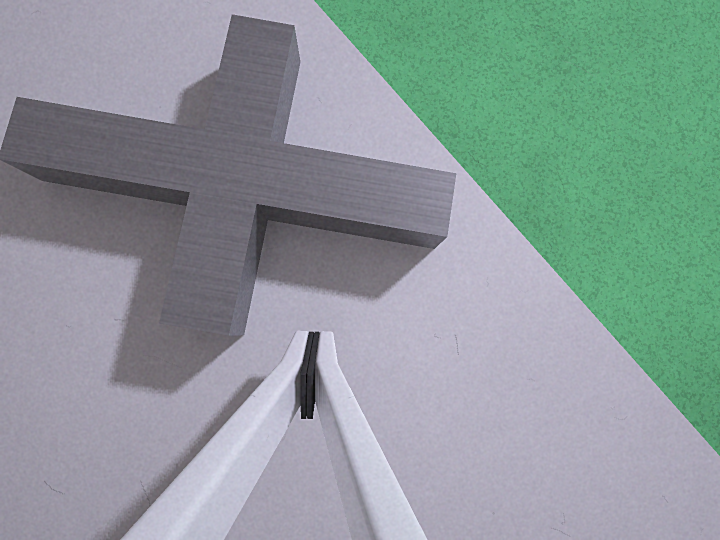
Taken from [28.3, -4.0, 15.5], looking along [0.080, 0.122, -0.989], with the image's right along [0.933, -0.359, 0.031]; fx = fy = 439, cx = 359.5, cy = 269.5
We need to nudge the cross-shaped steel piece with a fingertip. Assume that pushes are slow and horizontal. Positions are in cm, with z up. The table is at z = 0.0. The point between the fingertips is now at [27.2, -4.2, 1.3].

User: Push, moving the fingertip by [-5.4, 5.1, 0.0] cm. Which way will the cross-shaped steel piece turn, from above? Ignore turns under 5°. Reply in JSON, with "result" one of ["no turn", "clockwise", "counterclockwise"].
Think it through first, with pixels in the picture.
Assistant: The push goes from [314, 351] to [101, 262].
In the picture, it goes mostly left.
The center of mass is at [238, 177].
The push's line passes below the center of mass.
Pushing left, below the center of mass, turns it clockwise.
Answer: {"result": "clockwise"}
